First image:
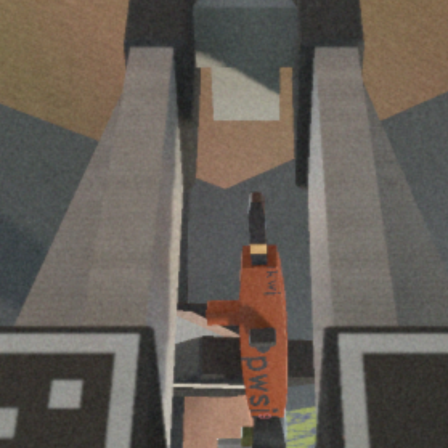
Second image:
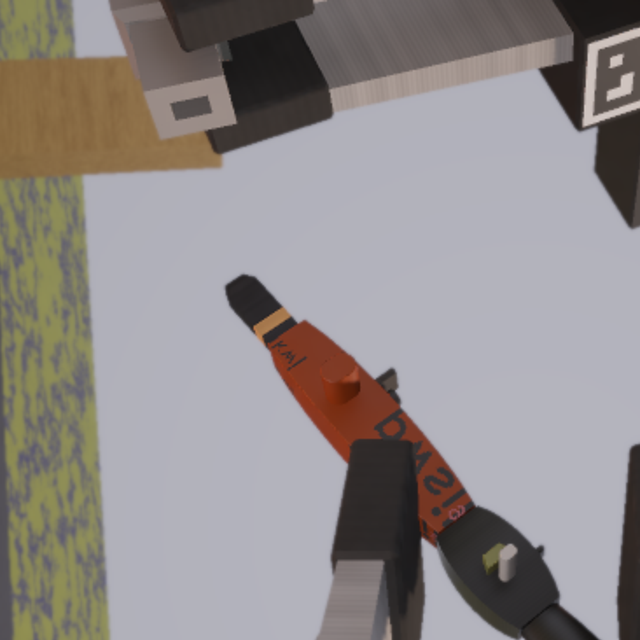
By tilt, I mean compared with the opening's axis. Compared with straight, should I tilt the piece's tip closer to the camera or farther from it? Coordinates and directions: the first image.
Closer to the camera.
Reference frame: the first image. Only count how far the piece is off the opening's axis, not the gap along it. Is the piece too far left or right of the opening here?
right
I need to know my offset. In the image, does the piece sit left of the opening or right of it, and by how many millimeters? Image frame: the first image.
Right of it, 1.1 mm
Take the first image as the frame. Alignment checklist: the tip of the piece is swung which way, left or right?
left
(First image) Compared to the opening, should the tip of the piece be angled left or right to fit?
Right.
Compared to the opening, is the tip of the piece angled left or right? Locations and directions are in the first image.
Left.
